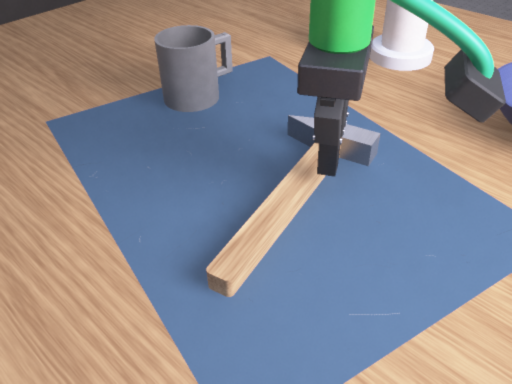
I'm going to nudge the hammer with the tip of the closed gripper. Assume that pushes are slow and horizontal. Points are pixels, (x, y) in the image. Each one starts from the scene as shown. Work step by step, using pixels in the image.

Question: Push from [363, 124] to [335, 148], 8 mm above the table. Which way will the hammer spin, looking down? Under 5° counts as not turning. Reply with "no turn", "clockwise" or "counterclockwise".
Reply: Center of mass: [332, 146]
Looking along the push, its line passes 1 mm left of the center of mass.
That leaves almost no lever to turn it.
Answer: no turn

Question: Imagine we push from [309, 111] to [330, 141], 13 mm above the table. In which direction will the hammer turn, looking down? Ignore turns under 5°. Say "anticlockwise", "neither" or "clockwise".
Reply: Center of mass: [332, 146]
Looking along the push, its line passes 2 mm left of the center of mass.
That leaves almost no lever to turn it.
Answer: neither
